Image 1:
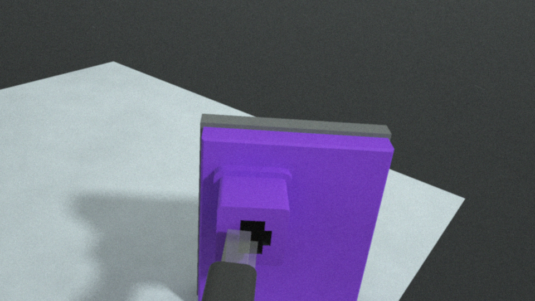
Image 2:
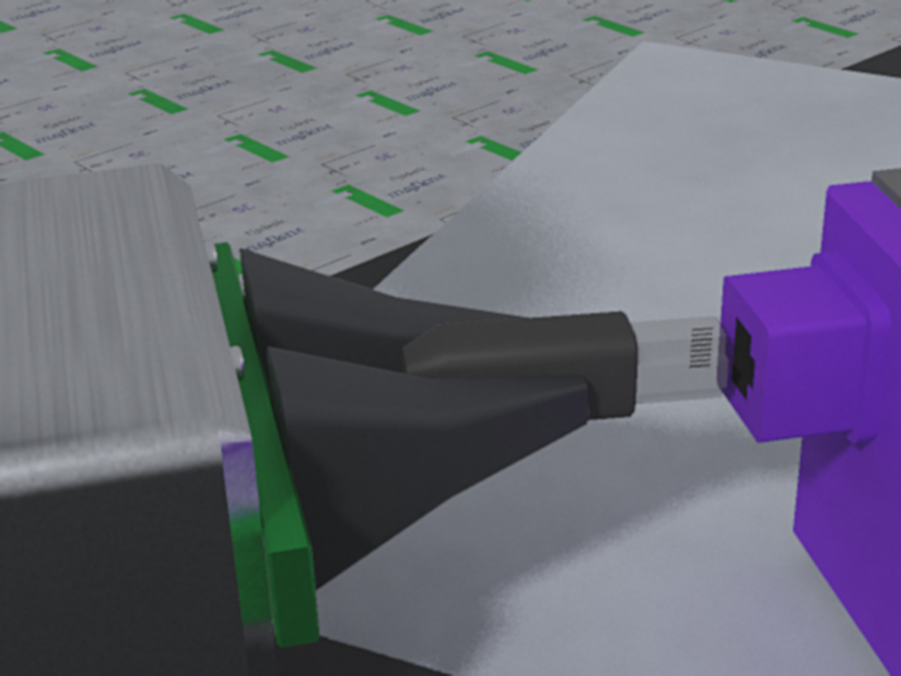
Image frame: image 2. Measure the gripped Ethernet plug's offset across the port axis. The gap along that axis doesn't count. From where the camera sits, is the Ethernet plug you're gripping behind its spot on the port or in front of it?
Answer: Behind
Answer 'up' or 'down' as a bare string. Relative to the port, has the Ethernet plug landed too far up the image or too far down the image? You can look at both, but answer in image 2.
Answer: up
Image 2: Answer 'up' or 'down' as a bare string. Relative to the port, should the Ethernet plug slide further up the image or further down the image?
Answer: down
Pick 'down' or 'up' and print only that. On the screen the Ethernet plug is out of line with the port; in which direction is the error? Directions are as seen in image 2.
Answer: up
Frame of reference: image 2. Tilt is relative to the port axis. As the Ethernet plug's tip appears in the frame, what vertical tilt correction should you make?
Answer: Tip tilted up
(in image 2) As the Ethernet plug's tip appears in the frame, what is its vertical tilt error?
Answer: Tip tilted down
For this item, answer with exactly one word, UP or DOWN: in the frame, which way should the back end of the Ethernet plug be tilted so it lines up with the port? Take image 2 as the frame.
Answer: DOWN
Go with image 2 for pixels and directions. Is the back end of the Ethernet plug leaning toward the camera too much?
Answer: No
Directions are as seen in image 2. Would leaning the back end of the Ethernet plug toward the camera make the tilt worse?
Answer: No
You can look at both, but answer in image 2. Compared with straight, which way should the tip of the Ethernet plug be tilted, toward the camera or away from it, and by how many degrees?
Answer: Away from the camera, 4°
